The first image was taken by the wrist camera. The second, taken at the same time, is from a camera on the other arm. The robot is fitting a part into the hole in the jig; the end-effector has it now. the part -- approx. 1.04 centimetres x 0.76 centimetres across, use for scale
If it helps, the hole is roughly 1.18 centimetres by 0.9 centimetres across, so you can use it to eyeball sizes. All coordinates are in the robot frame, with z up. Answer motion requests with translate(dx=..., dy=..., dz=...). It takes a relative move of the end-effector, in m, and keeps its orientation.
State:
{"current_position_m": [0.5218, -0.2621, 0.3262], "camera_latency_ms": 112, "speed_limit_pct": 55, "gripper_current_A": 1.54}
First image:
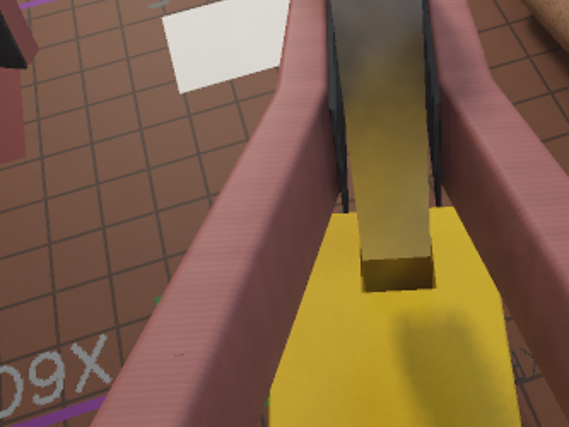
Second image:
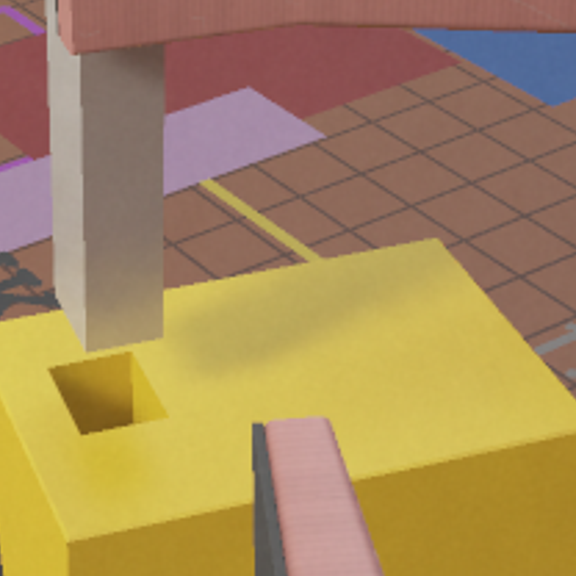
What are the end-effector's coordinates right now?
[0.5218, -0.2621, 0.3262]
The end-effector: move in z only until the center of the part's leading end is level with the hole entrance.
translate(dx=0.0000, dy=0.0000, dz=-0.0090)
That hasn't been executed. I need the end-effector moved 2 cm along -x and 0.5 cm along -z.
translate(dx=-0.0200, dy=0.0000, dz=-0.0050)
